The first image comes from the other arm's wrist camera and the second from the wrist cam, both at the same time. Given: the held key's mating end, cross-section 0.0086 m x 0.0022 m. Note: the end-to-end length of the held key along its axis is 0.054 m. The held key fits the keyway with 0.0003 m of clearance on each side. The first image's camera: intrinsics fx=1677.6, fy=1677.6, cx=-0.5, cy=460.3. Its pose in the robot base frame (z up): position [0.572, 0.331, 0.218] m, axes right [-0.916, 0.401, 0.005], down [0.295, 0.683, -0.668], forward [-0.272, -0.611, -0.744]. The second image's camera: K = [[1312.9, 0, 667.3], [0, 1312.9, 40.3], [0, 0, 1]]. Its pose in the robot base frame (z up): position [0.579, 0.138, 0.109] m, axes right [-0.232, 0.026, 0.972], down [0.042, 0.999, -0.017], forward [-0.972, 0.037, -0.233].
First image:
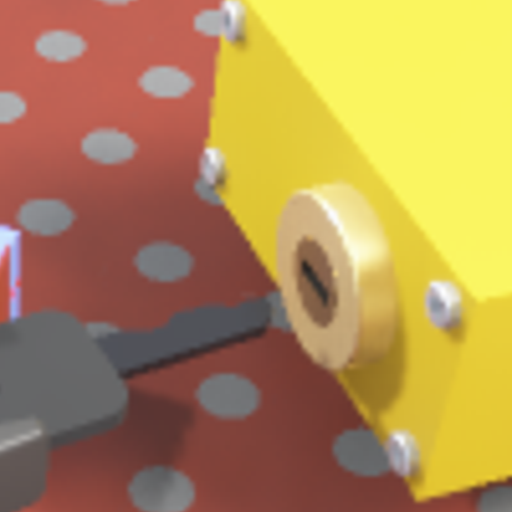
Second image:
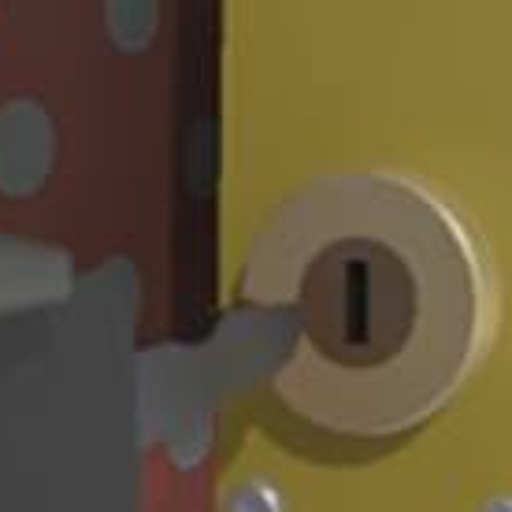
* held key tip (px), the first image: (268, 307)
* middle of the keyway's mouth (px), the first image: (315, 282)
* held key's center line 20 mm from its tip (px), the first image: (156, 343)
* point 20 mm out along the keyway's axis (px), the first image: (197, 308)
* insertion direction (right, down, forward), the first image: [0.95, -0.23, 0.21]
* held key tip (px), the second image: (295, 312)
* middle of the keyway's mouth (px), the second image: (357, 302)
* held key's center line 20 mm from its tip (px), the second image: (185, 369)
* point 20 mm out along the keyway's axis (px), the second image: (260, 332)
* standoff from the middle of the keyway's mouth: 7.6 mm
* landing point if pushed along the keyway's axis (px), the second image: (330, 302)
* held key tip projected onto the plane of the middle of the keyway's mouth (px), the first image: (312, 297)
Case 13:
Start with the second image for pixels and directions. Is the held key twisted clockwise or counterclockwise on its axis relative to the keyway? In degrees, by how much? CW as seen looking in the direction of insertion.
0°
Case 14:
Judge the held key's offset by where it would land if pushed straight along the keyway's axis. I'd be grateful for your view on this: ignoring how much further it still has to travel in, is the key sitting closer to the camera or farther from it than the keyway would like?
farther
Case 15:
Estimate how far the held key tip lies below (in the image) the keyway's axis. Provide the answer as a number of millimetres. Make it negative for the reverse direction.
-0.9
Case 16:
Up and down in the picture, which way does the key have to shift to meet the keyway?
Down
